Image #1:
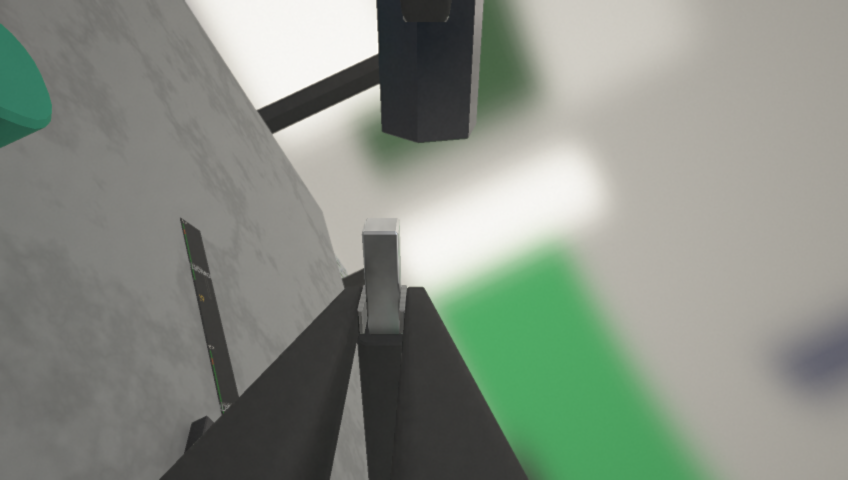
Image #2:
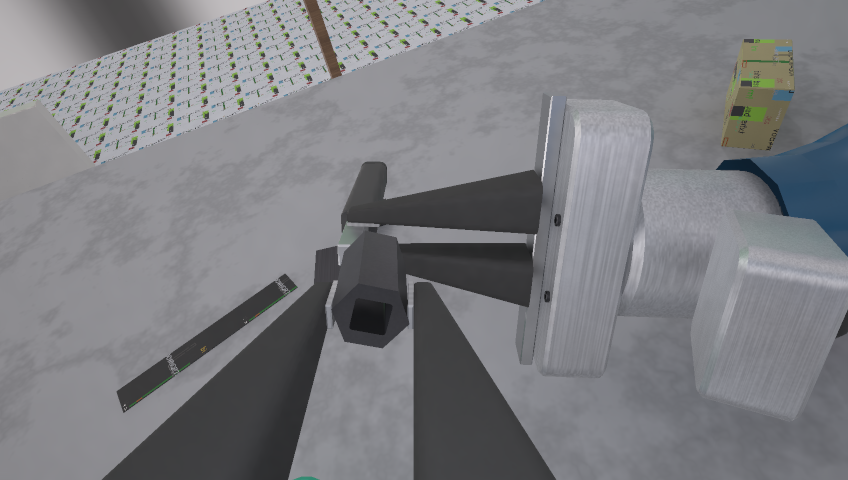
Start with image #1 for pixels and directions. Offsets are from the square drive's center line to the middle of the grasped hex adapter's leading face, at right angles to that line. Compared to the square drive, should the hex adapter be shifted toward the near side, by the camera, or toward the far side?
Toward the far side, 13 mm.
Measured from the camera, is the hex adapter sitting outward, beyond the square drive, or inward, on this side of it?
Inward
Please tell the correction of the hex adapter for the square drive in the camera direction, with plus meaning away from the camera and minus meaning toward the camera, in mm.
+13 mm
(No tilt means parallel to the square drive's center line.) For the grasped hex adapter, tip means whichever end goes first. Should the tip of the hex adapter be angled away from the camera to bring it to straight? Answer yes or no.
no
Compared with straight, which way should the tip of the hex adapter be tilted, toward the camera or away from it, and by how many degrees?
Toward the camera, 3°
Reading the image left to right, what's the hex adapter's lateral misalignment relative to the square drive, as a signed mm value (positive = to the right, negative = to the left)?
+12 mm
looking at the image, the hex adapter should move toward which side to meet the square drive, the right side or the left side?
the left side
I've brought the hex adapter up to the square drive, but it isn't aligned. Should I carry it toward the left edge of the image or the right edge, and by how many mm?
The left edge, 12 mm
